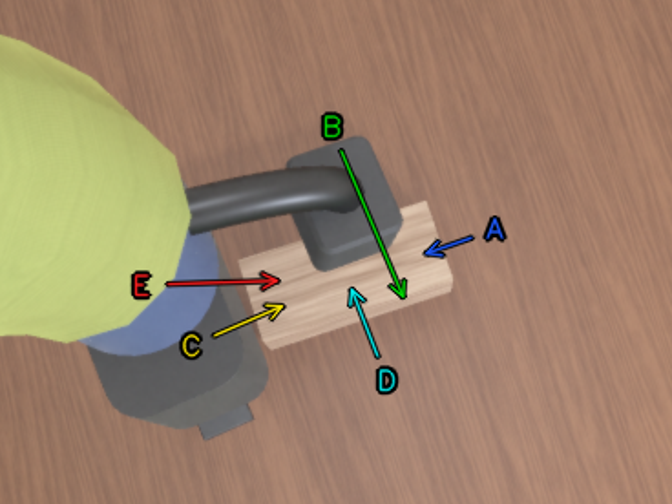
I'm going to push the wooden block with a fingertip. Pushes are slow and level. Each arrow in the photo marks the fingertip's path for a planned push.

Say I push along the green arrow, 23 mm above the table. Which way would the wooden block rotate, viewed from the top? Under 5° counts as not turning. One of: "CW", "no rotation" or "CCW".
CW
